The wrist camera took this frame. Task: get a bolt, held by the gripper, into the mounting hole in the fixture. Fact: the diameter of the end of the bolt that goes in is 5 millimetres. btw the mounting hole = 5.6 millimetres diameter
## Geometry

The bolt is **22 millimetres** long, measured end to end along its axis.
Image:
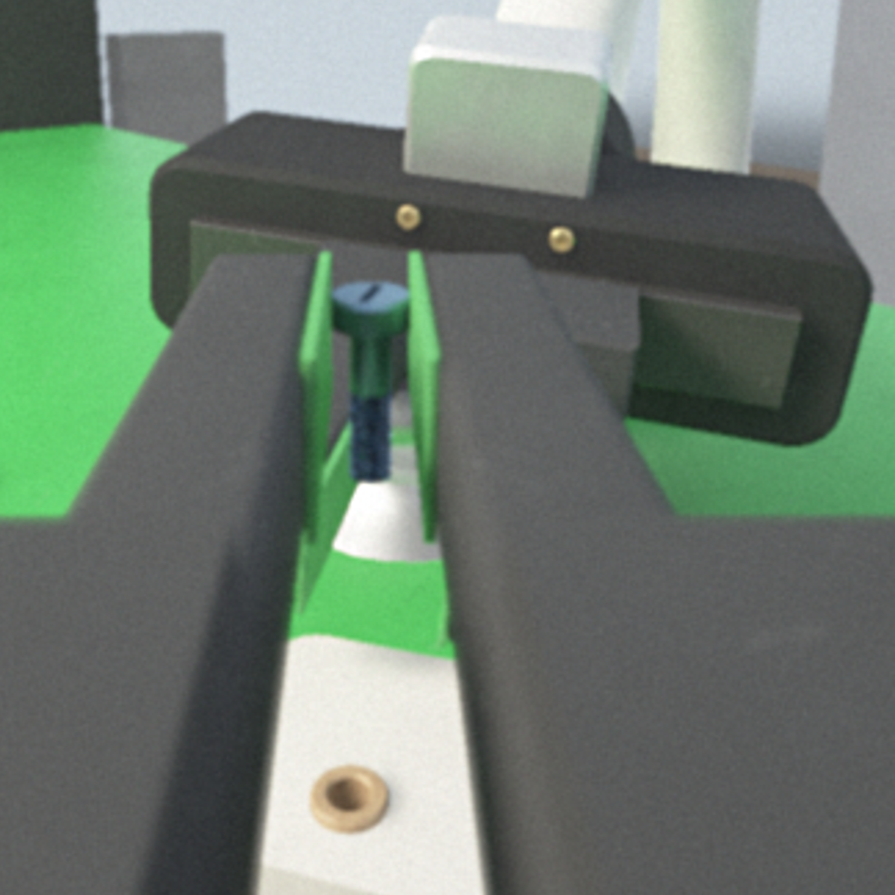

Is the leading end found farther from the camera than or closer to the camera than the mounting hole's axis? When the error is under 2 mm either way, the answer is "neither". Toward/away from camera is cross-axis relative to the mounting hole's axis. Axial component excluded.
neither
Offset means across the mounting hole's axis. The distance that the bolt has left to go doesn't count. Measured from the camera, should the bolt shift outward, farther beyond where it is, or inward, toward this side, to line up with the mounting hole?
Outward
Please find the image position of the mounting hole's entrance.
x=349, y=792
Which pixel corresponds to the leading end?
x=370, y=476
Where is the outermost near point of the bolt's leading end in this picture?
x=370, y=486
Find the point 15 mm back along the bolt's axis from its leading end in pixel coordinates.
x=370, y=353
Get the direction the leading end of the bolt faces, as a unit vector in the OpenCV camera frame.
[0.00, 0.97, 0.24]
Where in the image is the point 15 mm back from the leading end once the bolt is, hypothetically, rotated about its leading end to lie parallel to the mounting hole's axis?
x=370, y=353
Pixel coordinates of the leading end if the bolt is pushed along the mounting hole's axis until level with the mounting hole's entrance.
x=370, y=796
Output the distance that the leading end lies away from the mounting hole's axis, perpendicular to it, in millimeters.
3
